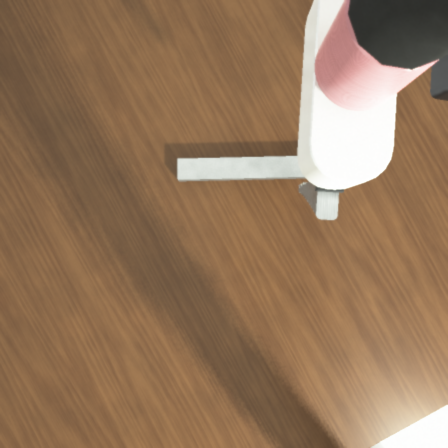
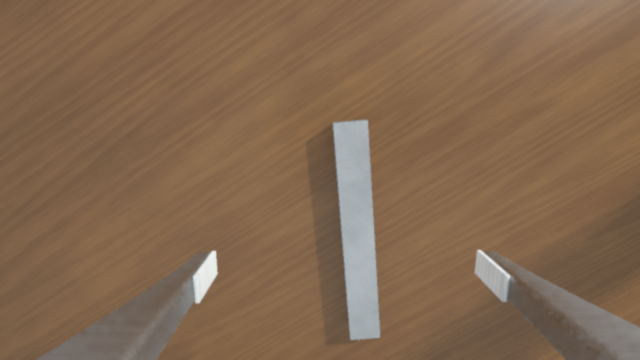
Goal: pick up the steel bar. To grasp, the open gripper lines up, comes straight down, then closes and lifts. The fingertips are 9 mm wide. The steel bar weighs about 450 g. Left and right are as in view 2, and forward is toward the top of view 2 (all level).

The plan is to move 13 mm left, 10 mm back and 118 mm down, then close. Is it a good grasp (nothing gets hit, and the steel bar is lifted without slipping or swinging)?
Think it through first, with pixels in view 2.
Open fingertips: (249, 200) and (379, 200)
Their height above the table: 5 mm
Way in: clear.
The fingers overlap it by 10 mm from their tips.
Width at the pads: 26 mm
Once gripped, the pads press on it about 20° from head-on.
Weight: about 450 g
Center of mass: (357, 234), 26 mm horizontally from the middle of where it's gripped
That's more twist than the pads can resist.
Answer: No

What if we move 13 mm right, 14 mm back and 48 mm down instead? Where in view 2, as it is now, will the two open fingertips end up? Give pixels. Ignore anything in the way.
(271, 244) and (453, 243)

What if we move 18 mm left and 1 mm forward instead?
(166, 259) and (426, 258)

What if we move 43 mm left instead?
(96, 262) and (356, 261)

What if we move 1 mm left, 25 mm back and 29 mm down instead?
(236, 282) and (437, 282)
